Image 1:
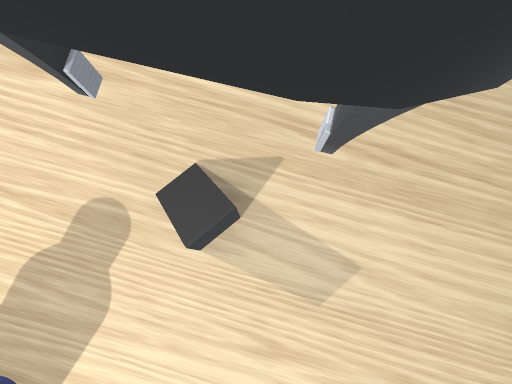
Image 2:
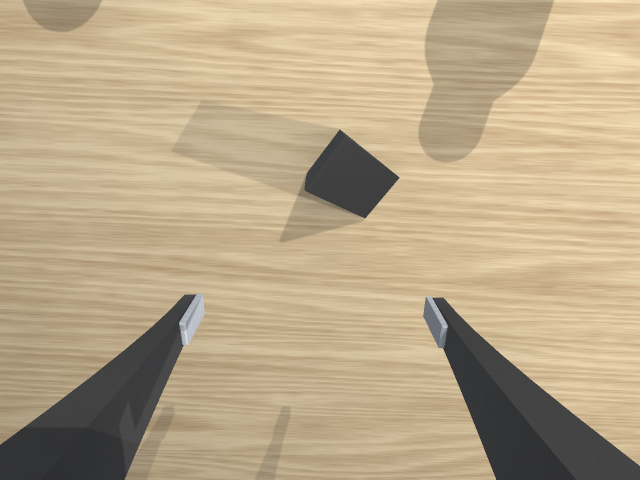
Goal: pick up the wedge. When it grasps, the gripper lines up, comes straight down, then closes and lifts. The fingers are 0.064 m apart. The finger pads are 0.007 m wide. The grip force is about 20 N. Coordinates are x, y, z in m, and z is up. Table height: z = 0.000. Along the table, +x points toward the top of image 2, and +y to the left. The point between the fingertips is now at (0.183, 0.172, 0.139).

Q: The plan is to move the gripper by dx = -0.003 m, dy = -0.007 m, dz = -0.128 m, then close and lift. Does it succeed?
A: No
